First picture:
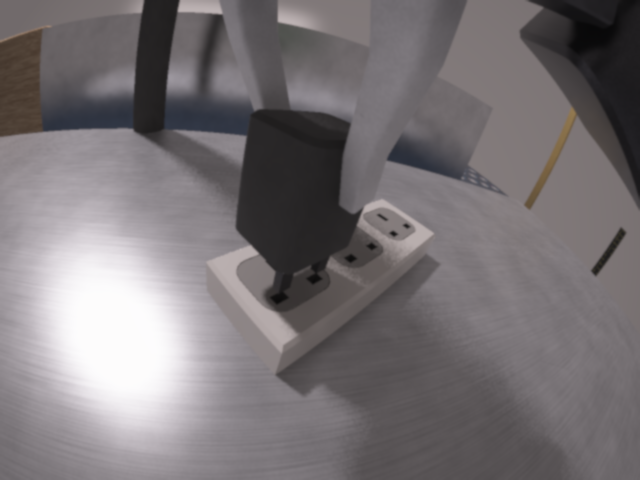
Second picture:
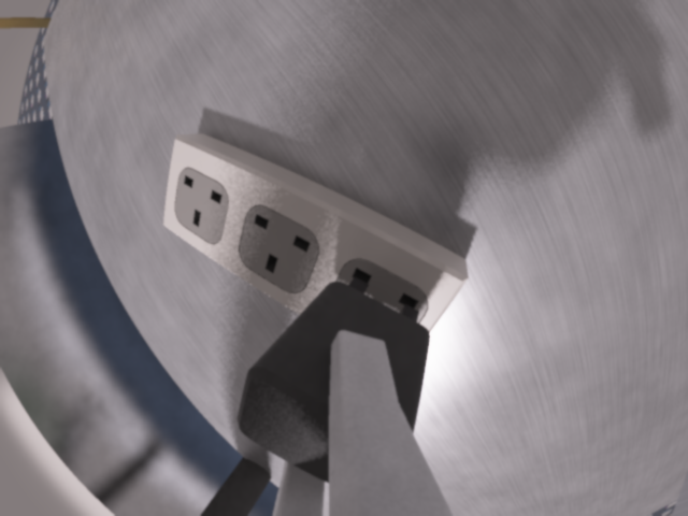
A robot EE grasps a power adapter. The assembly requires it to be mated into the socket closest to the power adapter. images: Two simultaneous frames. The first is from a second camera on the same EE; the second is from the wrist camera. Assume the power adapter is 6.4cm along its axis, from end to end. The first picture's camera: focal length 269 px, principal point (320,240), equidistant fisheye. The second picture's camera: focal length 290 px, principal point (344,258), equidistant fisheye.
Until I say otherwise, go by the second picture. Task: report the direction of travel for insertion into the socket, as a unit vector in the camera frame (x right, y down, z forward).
[0.33, -0.34, 0.88]
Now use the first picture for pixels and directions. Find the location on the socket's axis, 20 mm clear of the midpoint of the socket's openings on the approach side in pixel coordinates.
(292,241)
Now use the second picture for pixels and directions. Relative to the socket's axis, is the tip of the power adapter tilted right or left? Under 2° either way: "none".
none
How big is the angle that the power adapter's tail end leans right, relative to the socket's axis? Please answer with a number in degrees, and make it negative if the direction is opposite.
0.0
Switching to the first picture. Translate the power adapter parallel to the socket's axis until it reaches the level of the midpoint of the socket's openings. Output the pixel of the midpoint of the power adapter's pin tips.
(283,277)
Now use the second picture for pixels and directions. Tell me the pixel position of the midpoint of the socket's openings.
(375,306)
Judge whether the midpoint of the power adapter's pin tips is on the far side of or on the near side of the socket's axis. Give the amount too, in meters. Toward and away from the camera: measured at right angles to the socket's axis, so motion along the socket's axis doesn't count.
Near side, 0.0008 m
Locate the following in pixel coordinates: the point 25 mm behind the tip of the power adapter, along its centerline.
(356,353)
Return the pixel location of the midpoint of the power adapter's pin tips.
(374,315)
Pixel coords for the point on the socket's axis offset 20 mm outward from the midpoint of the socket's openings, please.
(362,332)
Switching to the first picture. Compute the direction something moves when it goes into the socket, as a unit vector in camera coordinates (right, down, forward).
[-0.26, 0.78, 0.57]
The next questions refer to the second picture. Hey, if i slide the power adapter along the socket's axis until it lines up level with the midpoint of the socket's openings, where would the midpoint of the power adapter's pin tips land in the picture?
(379,306)
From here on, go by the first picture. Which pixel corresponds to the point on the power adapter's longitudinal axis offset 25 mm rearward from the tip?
(297,218)
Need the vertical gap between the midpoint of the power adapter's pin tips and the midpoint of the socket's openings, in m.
0.0077 m
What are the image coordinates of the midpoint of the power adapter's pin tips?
(286,265)
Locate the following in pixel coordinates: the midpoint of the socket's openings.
(284,274)
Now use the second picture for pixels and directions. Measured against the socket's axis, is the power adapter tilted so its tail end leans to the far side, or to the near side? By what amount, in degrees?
0.0°
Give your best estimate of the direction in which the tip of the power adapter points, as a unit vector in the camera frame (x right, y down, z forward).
[0.33, -0.34, 0.88]
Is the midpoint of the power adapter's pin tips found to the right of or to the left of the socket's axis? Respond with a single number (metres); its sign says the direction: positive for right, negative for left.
+0.0015
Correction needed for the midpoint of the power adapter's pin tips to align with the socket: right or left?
Left
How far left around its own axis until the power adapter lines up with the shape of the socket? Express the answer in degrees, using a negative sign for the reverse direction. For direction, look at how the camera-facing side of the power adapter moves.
0.0
